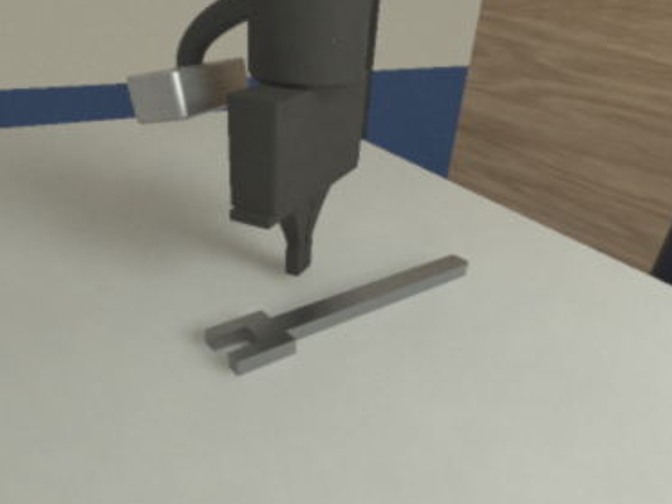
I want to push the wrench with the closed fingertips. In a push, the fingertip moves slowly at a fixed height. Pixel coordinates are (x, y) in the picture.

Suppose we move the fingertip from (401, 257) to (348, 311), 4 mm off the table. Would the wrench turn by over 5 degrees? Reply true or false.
true
